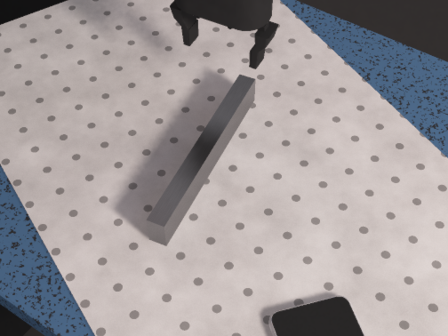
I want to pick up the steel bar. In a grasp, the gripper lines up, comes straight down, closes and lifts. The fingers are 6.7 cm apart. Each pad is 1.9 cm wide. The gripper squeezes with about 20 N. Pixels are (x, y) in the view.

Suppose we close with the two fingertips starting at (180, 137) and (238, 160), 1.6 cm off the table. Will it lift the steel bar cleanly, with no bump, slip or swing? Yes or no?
Yes
